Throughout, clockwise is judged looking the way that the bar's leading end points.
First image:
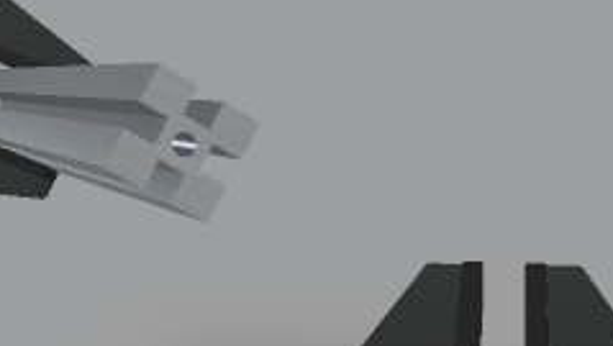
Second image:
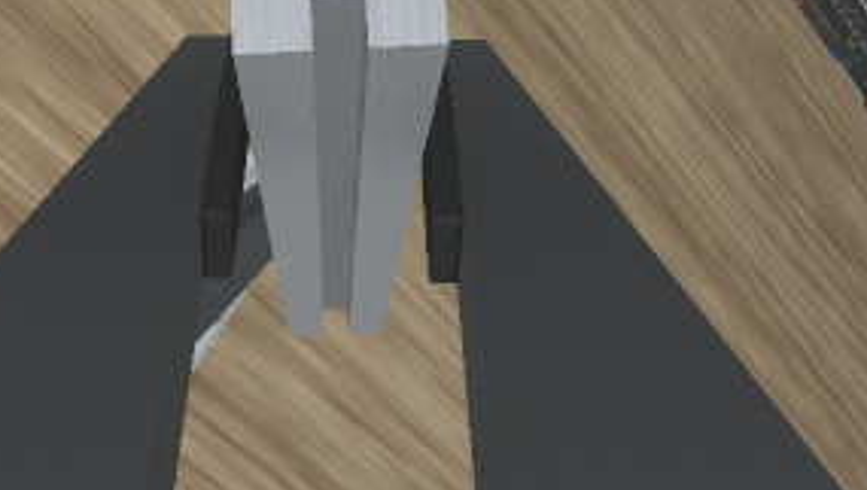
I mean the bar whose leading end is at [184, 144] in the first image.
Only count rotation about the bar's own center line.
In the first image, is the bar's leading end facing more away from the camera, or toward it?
toward

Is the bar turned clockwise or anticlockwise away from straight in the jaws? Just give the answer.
anticlockwise
